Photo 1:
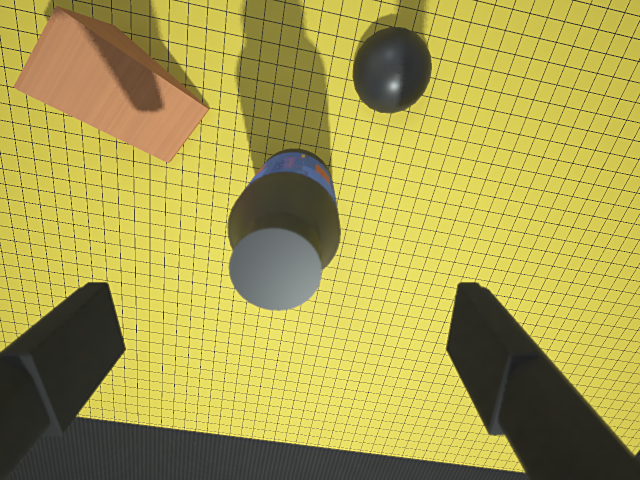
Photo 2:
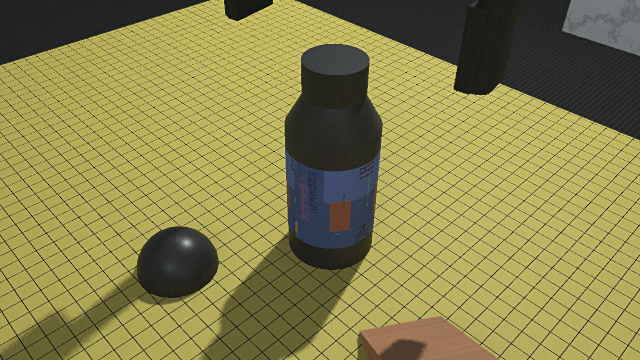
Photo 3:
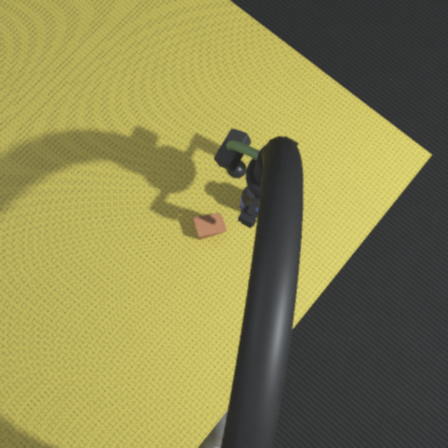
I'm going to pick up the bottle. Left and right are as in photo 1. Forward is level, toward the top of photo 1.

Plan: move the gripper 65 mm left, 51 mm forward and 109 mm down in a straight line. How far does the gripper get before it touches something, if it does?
About 71 mm
